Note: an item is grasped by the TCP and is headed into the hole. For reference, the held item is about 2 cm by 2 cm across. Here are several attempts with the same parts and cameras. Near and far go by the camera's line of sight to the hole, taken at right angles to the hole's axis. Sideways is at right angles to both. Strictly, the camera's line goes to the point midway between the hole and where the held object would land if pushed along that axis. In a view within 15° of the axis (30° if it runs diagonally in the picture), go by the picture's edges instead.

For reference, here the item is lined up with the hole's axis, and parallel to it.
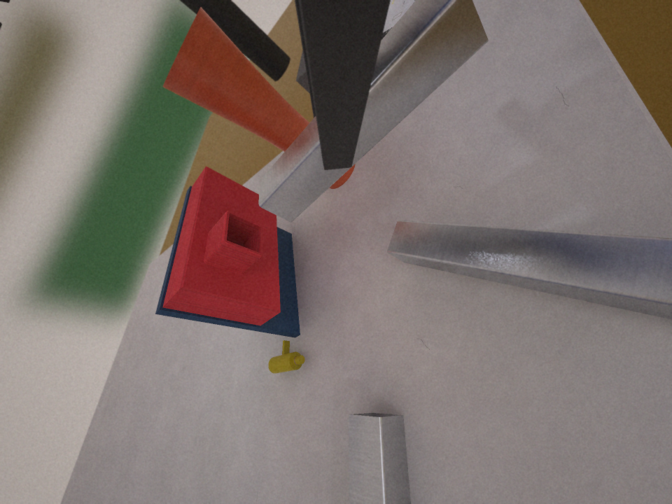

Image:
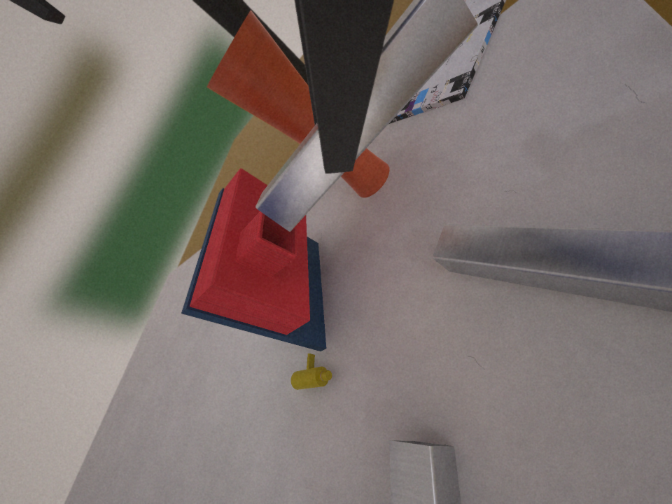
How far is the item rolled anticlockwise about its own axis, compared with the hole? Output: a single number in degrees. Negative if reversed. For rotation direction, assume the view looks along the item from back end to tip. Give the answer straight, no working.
-12

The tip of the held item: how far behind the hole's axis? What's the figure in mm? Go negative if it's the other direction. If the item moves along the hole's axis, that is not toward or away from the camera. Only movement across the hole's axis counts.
-5.5

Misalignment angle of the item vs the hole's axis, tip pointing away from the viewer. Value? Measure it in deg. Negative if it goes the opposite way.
-8

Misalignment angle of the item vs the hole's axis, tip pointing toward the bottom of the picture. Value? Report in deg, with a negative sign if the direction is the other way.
4

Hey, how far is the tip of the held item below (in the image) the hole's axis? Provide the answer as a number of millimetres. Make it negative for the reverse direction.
-9.0

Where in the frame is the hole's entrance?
(279, 232)

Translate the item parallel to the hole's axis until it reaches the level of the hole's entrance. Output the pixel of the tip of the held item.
(263, 224)

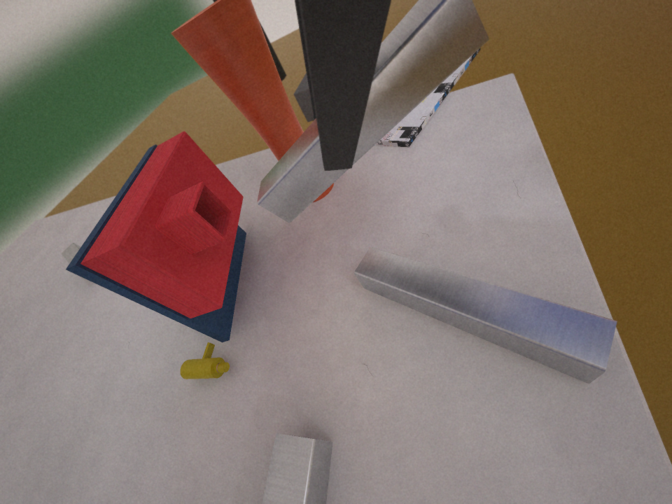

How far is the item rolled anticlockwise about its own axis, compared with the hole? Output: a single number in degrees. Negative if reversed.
-2

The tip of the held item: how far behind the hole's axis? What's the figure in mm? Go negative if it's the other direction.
5.0

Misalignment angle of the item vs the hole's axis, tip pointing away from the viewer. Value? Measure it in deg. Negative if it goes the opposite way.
12

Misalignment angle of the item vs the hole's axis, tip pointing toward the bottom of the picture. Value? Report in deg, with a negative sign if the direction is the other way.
19

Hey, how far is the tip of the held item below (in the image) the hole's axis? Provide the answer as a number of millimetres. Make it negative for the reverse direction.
8.0

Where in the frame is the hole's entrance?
(214, 211)

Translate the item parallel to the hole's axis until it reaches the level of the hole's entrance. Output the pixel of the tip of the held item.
(227, 222)

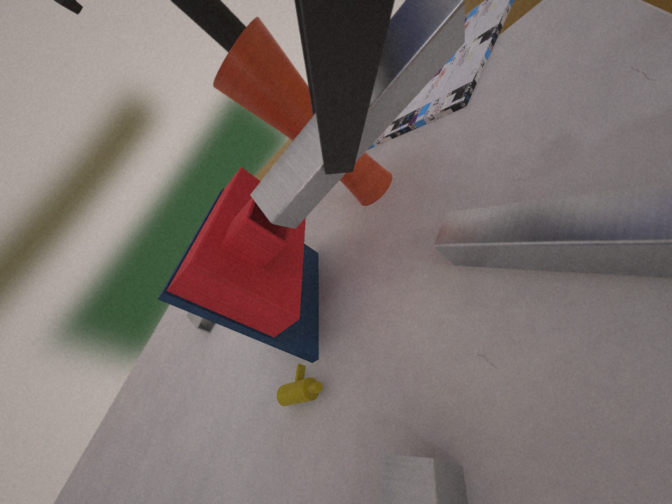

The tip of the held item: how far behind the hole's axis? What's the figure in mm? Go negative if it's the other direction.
-5.2

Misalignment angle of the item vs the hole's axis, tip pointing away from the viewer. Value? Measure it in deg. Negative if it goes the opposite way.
-10

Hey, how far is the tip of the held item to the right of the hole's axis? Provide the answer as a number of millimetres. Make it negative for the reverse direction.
-1.1

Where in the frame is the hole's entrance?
(271, 218)

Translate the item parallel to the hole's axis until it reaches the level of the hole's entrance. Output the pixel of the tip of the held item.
(265, 220)

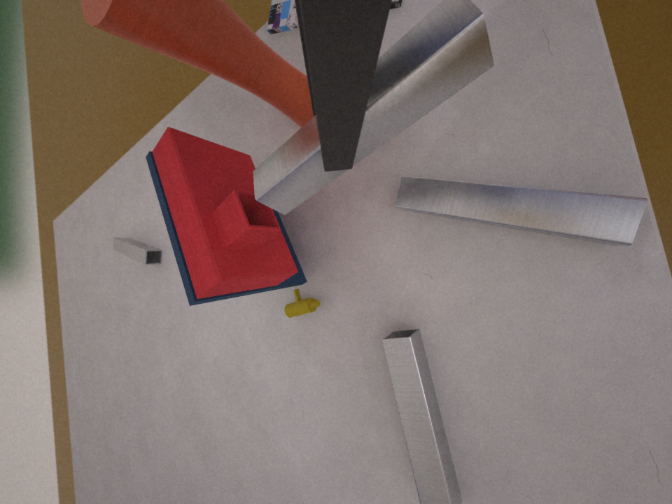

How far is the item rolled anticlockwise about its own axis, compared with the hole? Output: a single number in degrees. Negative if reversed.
-18

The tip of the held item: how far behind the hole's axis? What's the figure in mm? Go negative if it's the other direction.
-3.6

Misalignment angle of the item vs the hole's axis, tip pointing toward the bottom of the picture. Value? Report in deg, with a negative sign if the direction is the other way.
-3

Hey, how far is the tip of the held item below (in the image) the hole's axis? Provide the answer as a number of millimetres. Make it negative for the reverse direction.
-2.5

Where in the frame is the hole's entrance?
(258, 210)

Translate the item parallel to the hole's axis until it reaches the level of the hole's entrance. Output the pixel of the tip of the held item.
(252, 209)

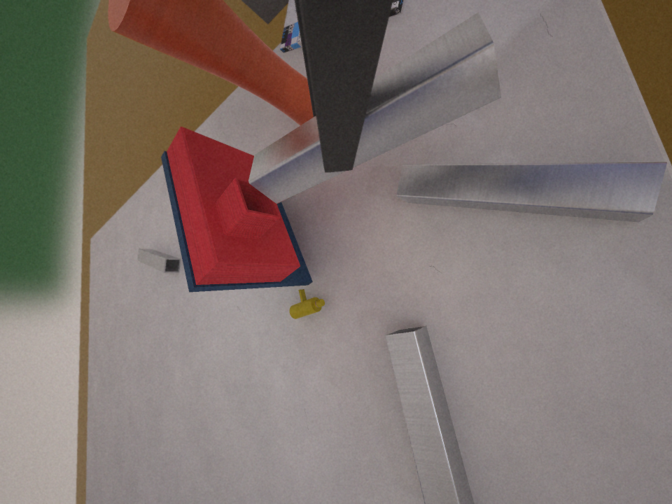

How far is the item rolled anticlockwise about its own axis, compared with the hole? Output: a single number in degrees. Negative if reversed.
-19

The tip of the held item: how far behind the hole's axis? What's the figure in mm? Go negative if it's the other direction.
-5.1

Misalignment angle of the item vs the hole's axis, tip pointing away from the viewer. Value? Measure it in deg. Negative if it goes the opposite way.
8

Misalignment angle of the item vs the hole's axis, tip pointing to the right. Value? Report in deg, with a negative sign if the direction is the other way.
-15

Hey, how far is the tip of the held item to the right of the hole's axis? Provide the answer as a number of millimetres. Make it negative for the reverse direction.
-3.4

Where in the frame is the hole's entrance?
(258, 198)

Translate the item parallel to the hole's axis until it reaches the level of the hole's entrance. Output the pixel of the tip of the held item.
(250, 197)

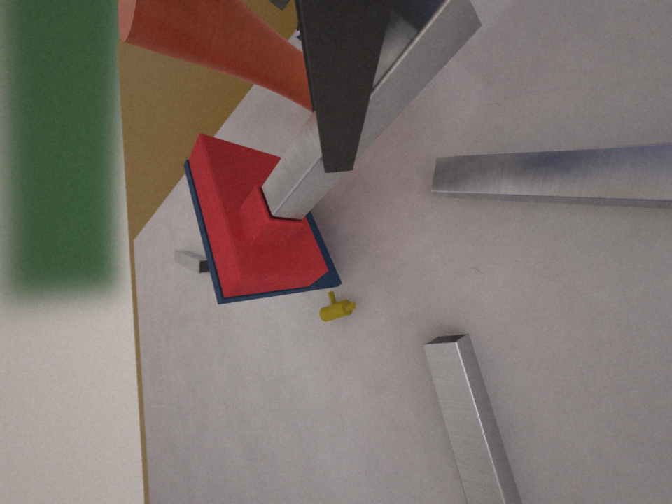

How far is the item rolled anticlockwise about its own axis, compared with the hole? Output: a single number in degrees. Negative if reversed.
0

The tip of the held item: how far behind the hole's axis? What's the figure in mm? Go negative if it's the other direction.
-0.1

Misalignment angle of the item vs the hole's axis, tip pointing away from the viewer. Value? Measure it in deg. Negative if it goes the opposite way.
0

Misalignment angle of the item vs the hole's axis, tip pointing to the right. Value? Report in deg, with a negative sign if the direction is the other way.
0

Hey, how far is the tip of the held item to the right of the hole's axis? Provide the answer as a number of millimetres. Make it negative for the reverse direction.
0.0

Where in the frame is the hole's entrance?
(281, 204)

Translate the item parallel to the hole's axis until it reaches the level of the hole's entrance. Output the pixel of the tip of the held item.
(281, 204)

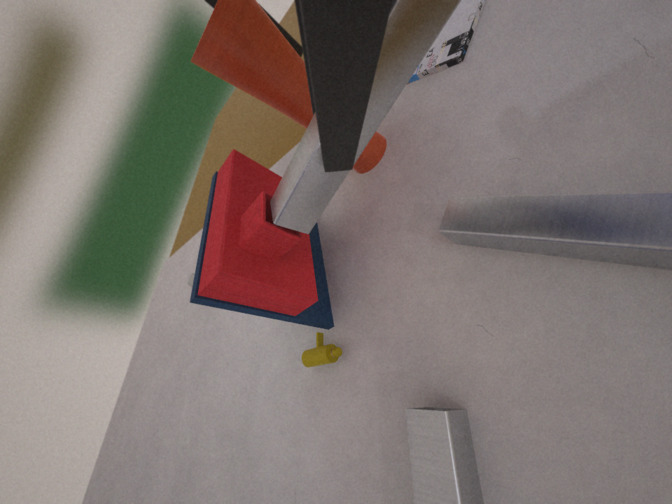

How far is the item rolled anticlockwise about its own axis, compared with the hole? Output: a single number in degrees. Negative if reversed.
0

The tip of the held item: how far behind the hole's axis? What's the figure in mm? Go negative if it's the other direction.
-2.5

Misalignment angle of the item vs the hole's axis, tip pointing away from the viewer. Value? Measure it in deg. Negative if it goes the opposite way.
-2

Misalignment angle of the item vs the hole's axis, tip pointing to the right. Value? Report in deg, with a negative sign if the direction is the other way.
13

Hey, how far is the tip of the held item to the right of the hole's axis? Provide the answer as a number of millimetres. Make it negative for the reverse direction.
3.6

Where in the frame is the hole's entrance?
(282, 214)

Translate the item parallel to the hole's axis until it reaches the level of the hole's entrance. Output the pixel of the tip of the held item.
(285, 221)
